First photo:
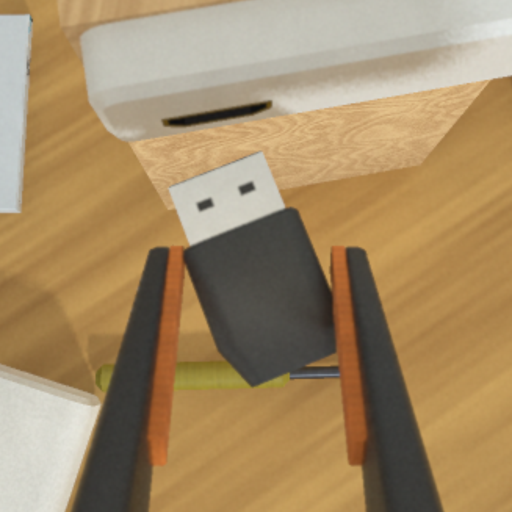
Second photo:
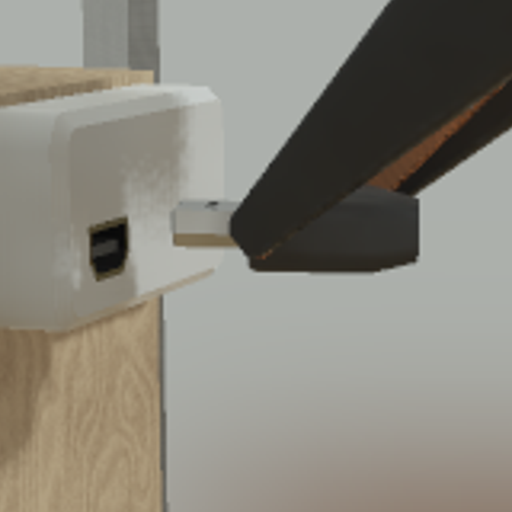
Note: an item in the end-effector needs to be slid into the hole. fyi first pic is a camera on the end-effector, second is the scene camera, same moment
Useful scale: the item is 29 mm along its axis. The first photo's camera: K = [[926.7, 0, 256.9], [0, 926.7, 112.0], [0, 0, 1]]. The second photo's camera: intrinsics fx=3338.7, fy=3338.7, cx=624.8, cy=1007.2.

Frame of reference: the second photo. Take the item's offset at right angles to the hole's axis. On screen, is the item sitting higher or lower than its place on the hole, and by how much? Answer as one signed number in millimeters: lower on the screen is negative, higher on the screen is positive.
+3.4 mm
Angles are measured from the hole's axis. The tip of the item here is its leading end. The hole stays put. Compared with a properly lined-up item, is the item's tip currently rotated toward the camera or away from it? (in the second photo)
The tip is rotated 11° toward the camera.
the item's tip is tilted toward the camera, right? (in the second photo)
yes
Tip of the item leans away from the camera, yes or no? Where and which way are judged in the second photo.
No
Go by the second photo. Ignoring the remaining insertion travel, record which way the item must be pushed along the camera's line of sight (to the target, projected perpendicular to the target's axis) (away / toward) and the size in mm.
Away, 2.0 mm
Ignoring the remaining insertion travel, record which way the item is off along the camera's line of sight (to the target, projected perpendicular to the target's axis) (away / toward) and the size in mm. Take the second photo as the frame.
Toward, 2.0 mm
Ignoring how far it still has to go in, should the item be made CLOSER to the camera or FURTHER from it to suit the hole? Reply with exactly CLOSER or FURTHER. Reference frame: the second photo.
FURTHER
